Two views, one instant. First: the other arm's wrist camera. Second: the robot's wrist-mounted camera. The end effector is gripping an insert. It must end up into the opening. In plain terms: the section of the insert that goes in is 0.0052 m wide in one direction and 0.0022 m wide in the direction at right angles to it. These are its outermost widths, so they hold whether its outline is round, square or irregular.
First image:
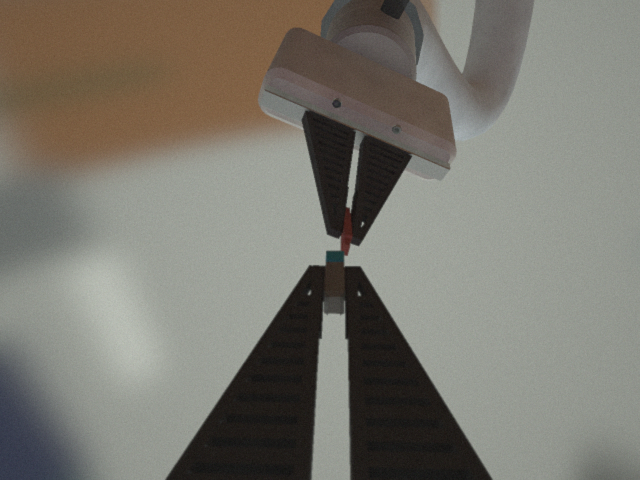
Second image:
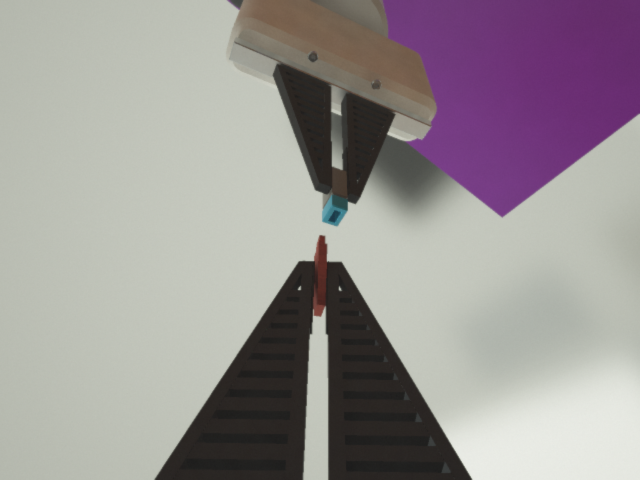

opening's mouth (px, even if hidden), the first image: (335, 261)
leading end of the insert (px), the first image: (346, 250)
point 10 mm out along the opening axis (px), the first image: (335, 245)
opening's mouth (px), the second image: (334, 216)
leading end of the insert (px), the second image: (320, 240)
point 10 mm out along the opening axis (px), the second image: (335, 236)
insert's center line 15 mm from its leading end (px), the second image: (320, 273)
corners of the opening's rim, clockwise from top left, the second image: (334, 210), (341, 212), (334, 222), (328, 220)
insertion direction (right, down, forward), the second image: [0.00, -0.73, 0.68]
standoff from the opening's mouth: 11 mm
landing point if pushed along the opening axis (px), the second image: (321, 217)
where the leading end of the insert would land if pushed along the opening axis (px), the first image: (346, 267)

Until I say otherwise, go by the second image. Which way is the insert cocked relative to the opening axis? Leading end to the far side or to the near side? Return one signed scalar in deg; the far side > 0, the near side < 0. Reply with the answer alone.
0

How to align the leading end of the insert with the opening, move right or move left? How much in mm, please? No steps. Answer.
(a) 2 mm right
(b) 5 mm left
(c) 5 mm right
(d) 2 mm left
c

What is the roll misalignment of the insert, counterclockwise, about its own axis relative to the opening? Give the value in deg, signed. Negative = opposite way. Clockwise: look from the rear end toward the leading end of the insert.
11

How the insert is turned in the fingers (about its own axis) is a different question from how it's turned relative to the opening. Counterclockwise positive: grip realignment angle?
+11°

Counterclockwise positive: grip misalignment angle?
-11°
